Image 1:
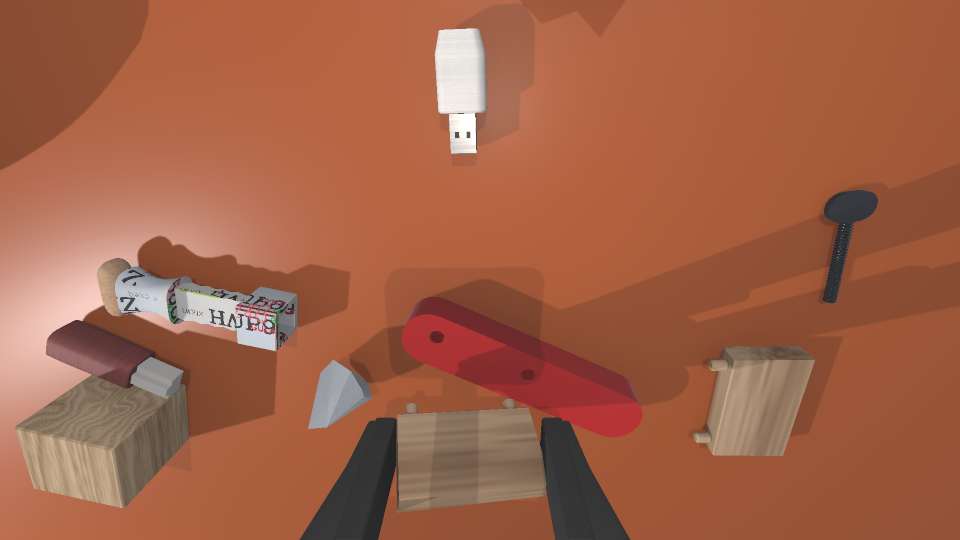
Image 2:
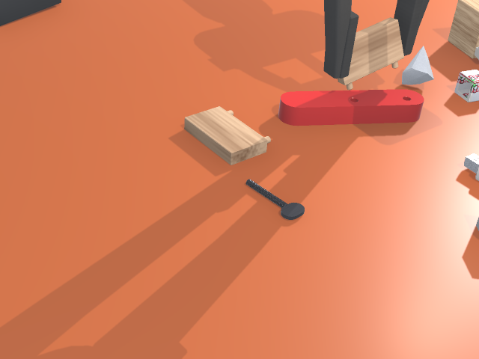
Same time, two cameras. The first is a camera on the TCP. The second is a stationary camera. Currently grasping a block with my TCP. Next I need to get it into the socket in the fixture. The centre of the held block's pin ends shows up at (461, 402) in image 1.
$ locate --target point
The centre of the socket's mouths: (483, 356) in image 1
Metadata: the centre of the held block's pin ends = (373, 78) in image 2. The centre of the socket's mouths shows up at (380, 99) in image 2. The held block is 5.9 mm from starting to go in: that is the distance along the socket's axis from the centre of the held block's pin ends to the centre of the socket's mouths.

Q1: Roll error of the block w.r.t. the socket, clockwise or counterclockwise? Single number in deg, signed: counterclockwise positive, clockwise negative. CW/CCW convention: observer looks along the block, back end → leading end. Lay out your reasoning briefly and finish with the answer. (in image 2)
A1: Across its leading end, its midline runs from (347, 90) to (397, 66)
Matched to the socket, that would run from (344, 87) to (401, 68)
So it's rolled about 15° counterclockwise
Final answer: 15
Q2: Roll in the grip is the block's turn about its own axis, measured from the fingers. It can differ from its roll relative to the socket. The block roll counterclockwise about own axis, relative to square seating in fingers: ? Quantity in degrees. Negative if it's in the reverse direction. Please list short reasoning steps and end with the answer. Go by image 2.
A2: Across its leading end, its midline runs from (347, 90) to (397, 66)
Square in the fingers, that would run from (351, 91) to (394, 65)
So it's rolled about 11° clockwise
Final answer: -11
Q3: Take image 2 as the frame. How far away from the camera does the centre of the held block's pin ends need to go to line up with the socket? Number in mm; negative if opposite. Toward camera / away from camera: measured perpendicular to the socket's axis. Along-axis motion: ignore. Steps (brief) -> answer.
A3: Image 2: leading end at (373, 78), socket at (380, 99)
Image 1: leading end at (461, 402), socket at (483, 356)
Let g be the gap along the axis, d the offset away from image 2's camera, and s the offset to the right in image 2
s ≈ -7.9 mm
In image 2 it looks 13.2 mm out along the axis: 0.89 g + 0.46 d = 13.2
In image 1 it looks -6.7 mm across the axis (right is positive): -0.71 d - 0.71 s = -6.7
Solving: g = 5.9 mm, d = 17.3 mm
Final answer: -17.3
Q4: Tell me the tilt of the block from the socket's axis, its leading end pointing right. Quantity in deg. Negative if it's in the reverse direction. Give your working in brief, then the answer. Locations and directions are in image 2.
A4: Leading end at (373, 78)
30 mm back along its center line: (365, 38)
If it were straight, that would be at (381, 37)
The difference has a component of 15.6 px left
At about 1.51 px/mm, that's 15.6 / 1.51 = 10.3 mm
Its back end leans asin(10.3 / 30) = 20° that way, so its leading end points right
Final answer: 20
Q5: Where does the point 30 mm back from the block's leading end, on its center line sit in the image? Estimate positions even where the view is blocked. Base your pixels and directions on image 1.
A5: (474, 483)
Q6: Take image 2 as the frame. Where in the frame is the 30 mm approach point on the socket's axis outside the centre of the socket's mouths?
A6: (389, 58)
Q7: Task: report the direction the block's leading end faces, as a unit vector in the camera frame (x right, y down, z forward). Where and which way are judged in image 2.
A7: [0.26, 0.83, 0.50]
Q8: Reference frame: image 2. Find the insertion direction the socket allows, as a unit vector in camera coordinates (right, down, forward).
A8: [-0.08, 0.82, 0.57]
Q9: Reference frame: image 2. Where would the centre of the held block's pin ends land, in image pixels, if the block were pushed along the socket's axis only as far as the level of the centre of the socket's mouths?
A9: (371, 85)
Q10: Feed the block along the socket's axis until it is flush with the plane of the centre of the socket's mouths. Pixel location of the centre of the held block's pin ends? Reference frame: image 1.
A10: (462, 392)
